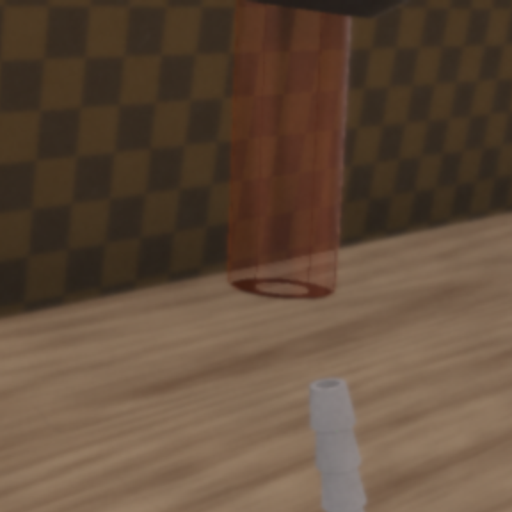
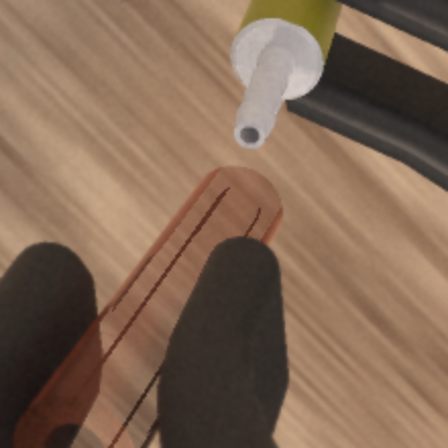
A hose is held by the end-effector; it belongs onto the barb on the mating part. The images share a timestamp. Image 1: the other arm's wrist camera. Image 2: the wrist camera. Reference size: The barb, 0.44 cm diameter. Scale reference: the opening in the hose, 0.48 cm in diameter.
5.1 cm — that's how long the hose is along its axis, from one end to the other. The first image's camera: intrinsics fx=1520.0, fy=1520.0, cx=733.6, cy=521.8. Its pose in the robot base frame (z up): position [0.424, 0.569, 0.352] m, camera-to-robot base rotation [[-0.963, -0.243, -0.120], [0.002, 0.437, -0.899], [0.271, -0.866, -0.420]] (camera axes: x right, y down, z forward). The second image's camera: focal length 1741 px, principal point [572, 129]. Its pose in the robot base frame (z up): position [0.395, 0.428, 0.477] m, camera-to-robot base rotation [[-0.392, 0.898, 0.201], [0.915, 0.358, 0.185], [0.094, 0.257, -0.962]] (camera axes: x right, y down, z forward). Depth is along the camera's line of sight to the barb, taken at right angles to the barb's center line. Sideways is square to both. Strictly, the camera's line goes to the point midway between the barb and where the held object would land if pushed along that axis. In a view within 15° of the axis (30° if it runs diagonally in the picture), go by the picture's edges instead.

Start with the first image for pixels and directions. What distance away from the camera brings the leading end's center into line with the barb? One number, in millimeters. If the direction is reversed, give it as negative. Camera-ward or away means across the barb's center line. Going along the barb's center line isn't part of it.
0.7
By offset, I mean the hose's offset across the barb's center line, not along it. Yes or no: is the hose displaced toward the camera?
Yes
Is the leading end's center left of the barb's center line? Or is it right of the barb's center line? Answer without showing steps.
left
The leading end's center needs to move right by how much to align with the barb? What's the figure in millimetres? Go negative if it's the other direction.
2.9
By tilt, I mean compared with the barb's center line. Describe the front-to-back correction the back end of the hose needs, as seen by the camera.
Leaning toward the camera
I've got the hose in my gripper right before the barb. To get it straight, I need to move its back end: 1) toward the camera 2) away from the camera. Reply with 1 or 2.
1
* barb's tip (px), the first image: [327, 384]
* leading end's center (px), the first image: [282, 288]
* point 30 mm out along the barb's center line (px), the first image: [283, 62]
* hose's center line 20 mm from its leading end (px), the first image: [291, 64]
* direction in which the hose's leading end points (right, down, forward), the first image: [-0.14, 0.94, 0.32]
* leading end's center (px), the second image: [238, 207]
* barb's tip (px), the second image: [249, 135]
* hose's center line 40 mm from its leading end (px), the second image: [118, 385]
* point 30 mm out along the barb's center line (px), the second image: [192, 295]
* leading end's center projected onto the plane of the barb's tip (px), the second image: [255, 158]
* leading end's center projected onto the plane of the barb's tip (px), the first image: [296, 390]
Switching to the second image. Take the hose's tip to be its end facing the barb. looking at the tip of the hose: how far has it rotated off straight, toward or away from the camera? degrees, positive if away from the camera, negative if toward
+9°
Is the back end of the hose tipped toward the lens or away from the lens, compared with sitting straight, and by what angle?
Toward the lens, 9°
